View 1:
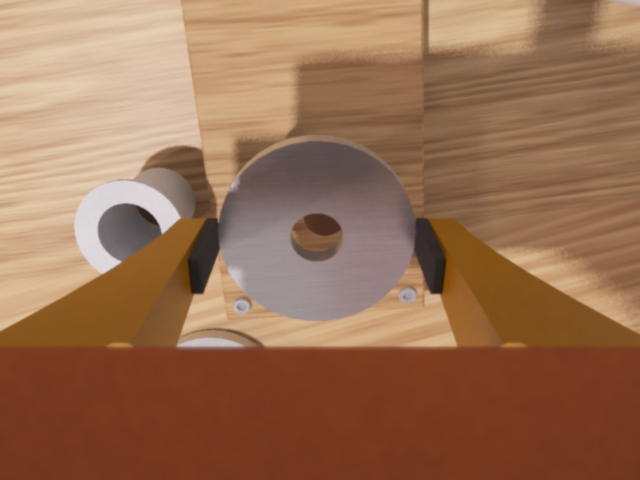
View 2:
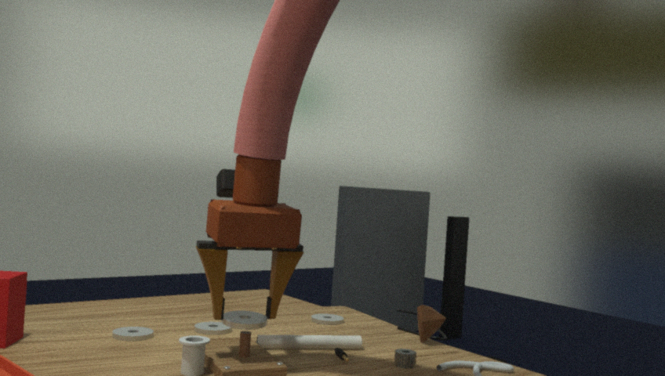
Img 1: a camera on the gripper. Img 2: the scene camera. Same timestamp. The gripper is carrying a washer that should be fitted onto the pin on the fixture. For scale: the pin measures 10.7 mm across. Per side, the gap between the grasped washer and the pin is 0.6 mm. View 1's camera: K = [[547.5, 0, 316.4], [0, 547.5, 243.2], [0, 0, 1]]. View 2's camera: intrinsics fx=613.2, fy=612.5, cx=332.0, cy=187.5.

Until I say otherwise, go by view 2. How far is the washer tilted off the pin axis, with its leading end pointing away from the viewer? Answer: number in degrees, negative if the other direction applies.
4
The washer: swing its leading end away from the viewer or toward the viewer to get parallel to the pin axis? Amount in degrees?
Toward, 4°
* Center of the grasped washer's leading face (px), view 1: [316, 228]
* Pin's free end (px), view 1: [324, 215]
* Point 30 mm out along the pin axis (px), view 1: [326, 262]
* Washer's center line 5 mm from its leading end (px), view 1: [316, 237]
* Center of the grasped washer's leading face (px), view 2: [244, 322]
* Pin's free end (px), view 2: [245, 332]
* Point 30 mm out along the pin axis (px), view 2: [247, 301]
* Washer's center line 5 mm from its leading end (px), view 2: [244, 317]
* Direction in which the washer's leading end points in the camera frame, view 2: [-0.10, 0.99, 0.07]
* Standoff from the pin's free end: 9.6 mm
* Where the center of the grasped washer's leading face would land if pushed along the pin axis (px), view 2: [243, 332]
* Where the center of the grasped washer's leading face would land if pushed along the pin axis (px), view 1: [316, 215]
